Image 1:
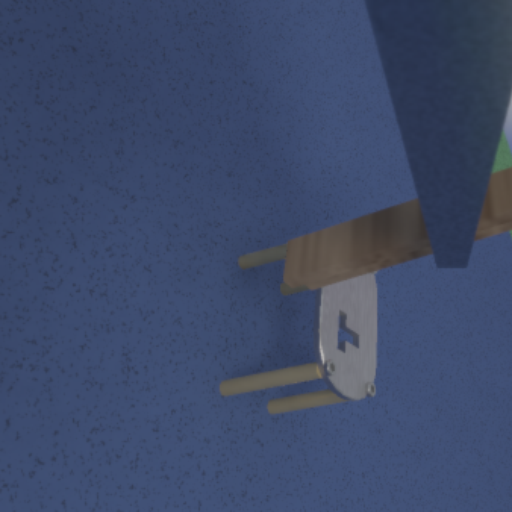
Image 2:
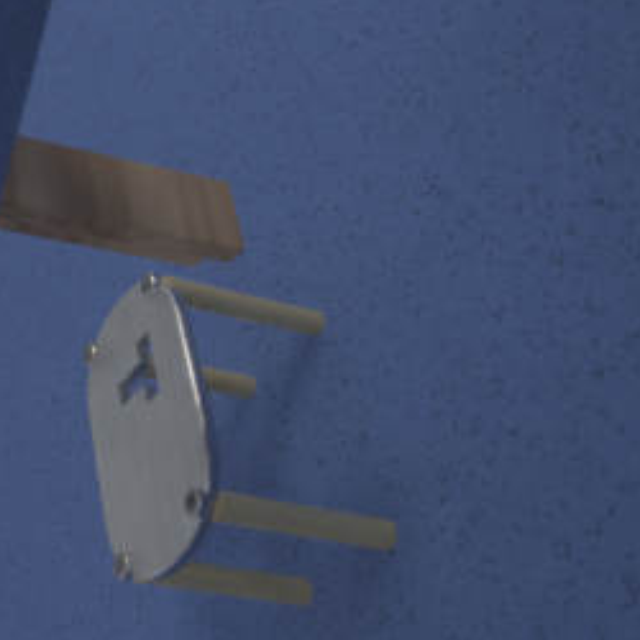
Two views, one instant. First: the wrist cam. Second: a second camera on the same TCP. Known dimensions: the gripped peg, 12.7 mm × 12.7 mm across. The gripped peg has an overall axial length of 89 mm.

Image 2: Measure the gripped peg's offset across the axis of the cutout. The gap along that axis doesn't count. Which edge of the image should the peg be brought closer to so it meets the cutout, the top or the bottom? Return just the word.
bottom

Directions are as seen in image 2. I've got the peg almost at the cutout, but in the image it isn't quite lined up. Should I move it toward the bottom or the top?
bottom

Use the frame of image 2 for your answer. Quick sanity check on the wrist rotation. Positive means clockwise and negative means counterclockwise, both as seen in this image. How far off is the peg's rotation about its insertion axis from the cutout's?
6°

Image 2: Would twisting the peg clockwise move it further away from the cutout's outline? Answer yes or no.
Yes

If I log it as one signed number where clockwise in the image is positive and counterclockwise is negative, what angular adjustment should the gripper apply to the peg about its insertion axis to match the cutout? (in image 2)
-6°

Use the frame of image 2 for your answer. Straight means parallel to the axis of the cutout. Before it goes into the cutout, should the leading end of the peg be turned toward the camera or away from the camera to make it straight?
toward

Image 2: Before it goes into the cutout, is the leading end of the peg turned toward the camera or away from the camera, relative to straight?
away

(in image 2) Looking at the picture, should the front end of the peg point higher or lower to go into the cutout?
lower

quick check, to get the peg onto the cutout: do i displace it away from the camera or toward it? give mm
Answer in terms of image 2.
away from the camera, 32.8 mm

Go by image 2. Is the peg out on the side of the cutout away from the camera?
No
